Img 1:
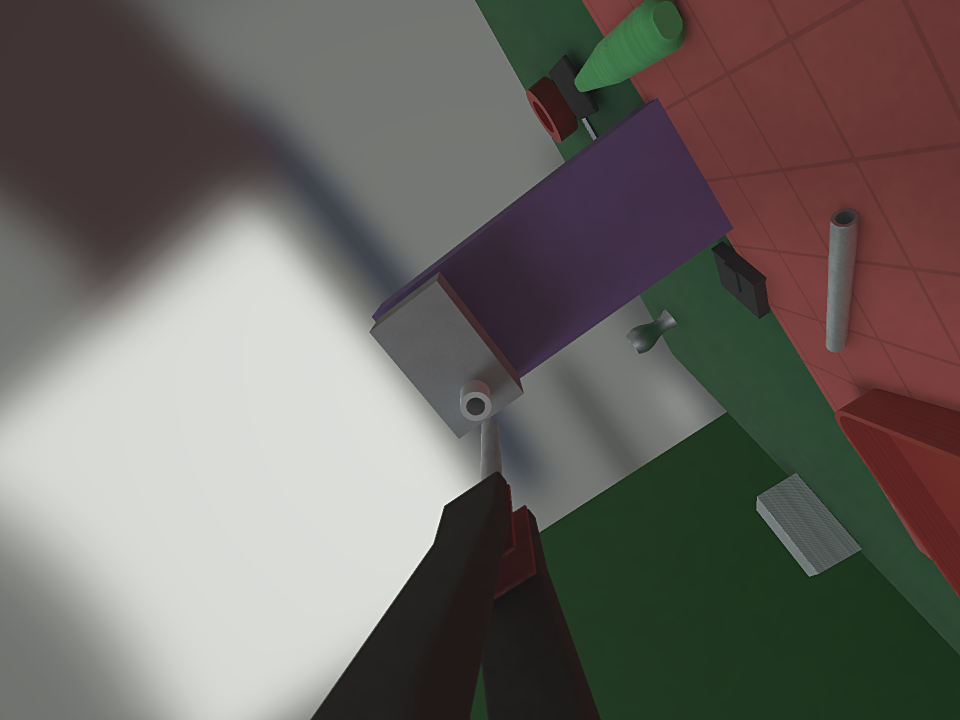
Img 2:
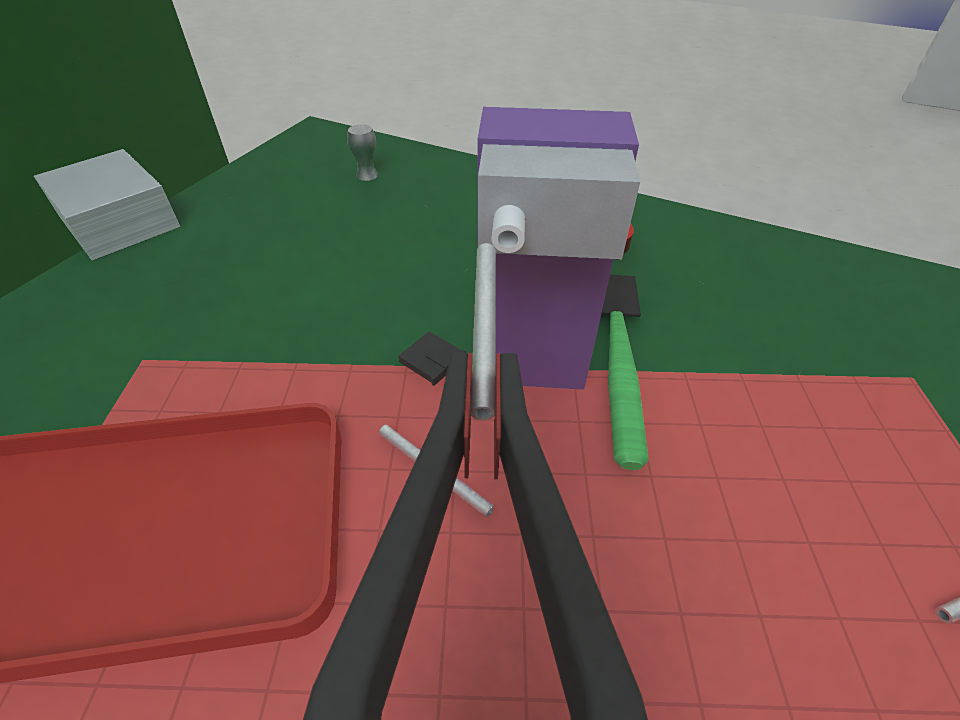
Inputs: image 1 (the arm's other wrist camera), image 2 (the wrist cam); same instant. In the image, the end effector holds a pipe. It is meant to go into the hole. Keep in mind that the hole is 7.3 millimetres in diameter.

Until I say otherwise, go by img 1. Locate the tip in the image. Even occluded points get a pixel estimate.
[490, 426]
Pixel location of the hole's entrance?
[475, 406]
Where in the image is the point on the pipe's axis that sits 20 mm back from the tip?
[490, 448]
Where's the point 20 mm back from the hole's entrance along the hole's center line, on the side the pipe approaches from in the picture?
[476, 428]
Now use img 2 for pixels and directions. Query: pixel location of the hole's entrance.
[507, 239]
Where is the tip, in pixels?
[486, 251]
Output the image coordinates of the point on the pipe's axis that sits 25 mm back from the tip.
[485, 296]
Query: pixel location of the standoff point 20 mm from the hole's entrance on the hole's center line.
[505, 273]
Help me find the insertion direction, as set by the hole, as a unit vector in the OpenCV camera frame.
[0.08, -0.73, 0.68]
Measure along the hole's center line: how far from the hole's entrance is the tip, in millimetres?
6 mm
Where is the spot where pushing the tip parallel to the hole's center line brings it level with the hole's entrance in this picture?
[487, 240]
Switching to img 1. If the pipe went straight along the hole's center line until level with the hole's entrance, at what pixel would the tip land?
[489, 419]
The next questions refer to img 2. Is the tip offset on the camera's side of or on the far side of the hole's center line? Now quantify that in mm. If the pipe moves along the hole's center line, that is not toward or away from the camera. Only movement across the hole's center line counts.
1 mm to the far side
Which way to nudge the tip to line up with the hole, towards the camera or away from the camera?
Towards
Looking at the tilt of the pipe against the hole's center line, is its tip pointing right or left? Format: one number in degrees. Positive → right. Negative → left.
-3.1
